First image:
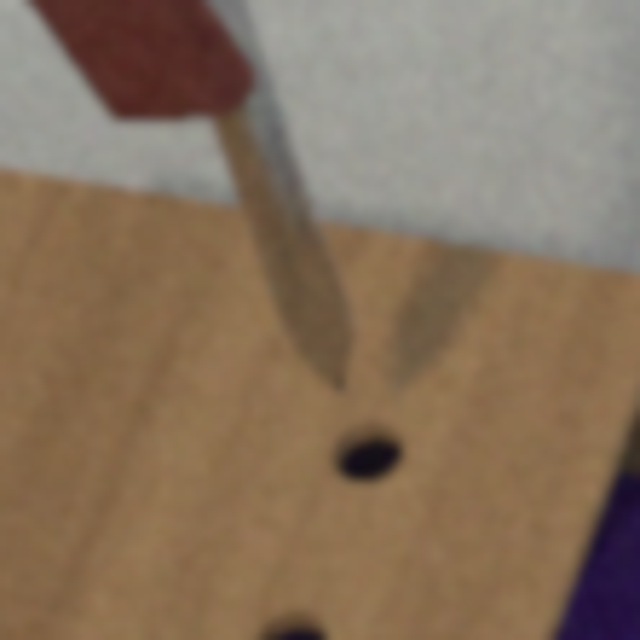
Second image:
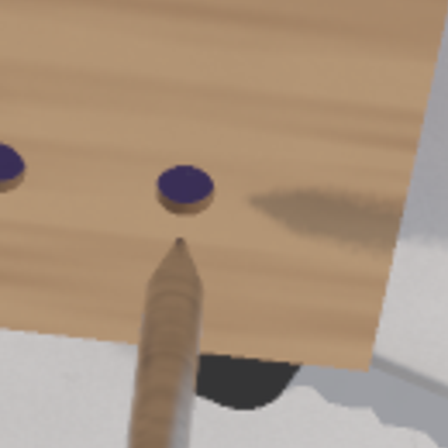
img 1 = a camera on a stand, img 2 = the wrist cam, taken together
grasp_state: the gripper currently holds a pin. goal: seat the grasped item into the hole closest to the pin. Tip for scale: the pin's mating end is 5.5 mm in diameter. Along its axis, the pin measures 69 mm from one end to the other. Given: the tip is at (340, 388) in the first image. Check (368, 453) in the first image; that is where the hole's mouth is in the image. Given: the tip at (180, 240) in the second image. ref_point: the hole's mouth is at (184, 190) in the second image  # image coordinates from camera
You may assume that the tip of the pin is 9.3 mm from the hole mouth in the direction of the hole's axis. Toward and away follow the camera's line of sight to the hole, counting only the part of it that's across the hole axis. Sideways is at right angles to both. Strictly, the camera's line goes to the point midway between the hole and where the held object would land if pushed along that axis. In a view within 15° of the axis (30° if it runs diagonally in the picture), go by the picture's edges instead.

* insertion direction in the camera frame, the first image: [0.02, 0.63, 0.78]
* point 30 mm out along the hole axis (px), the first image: (301, 240)
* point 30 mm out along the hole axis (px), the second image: (170, 382)
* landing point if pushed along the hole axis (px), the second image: (184, 185)
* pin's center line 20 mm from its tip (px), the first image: (292, 248)
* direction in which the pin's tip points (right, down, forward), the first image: [0.03, 0.62, 0.79]
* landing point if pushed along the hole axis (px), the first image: (360, 452)
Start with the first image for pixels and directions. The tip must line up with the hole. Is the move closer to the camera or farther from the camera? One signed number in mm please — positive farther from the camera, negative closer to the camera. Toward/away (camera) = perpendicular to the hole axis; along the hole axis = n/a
0
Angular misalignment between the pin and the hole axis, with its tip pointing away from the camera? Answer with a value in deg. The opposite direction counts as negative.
0.8
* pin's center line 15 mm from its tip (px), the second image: (170, 336)
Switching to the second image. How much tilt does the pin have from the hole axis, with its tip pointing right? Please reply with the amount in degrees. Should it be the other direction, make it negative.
1.1
